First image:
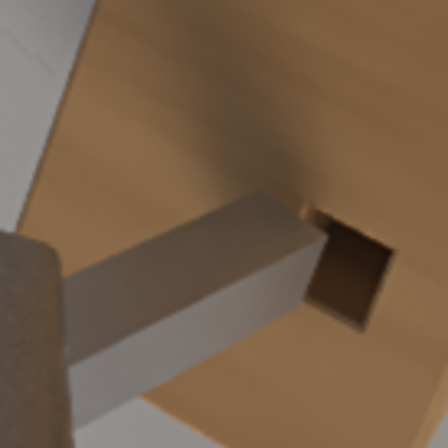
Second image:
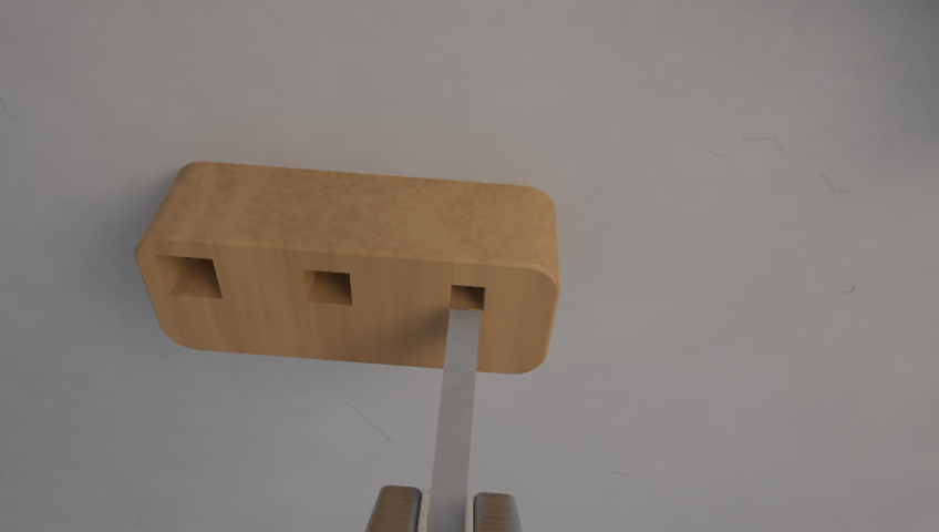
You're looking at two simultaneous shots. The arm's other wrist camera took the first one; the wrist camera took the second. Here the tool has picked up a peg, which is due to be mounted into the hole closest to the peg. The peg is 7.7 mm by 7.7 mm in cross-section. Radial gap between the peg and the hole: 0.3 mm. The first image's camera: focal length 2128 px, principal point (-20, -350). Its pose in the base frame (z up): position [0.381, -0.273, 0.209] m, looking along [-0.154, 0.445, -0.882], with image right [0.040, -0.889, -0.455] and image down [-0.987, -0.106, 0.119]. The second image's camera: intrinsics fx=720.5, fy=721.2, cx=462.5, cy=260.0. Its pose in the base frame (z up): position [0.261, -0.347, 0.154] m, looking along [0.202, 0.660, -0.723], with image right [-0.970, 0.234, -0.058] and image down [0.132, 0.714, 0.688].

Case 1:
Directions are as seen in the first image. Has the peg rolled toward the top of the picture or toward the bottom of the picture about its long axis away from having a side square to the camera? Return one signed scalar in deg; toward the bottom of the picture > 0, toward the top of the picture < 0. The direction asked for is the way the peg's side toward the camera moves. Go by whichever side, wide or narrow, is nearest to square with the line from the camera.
-35
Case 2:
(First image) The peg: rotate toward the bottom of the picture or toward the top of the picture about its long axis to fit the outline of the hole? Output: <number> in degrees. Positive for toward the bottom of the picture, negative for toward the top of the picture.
0
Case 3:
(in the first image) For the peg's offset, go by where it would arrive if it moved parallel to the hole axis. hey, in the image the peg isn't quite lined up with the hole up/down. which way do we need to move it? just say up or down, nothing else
down
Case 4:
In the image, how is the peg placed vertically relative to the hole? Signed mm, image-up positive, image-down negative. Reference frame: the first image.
+1.7 mm
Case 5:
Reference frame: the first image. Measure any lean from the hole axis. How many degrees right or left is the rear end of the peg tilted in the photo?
11° left.
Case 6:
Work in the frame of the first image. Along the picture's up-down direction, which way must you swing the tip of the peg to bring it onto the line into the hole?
Upward
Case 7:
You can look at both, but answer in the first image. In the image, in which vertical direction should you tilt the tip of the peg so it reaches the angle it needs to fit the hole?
Up
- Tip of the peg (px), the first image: (280, 247)
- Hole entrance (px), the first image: (334, 267)
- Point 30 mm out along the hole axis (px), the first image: (216, 410)
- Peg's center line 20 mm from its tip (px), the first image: (160, 307)
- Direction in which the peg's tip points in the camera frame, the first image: [0.61, -0.03, 0.79]
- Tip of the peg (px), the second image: (464, 316)
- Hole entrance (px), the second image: (466, 298)
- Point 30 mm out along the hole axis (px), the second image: (459, 397)
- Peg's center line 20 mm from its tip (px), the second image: (458, 389)
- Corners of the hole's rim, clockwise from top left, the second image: (450, 285), (484, 288), (482, 311), (449, 308)
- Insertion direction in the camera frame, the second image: [0.06, -0.69, 0.72]
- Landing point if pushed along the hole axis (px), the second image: (465, 311)
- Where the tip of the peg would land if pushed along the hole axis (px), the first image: (286, 240)
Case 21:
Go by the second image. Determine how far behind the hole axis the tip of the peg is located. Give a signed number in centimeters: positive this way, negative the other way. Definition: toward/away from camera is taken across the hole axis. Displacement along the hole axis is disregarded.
0.49
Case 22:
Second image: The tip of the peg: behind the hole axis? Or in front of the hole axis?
Behind
